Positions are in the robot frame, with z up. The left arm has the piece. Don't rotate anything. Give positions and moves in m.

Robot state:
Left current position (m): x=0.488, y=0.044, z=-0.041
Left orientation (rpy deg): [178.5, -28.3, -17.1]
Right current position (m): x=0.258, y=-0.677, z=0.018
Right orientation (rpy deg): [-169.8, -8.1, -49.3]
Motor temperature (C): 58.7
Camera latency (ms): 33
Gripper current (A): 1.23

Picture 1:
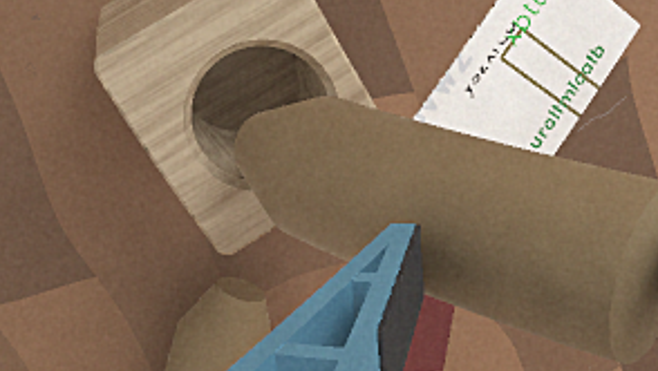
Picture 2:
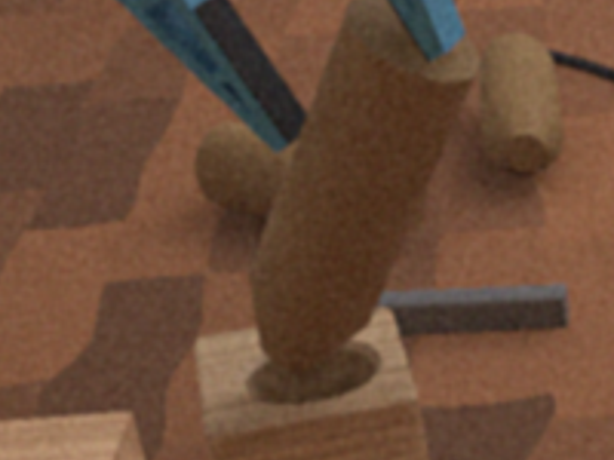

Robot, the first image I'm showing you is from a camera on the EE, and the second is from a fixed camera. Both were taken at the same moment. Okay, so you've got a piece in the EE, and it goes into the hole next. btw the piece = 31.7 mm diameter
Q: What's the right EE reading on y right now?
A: -0.677 m
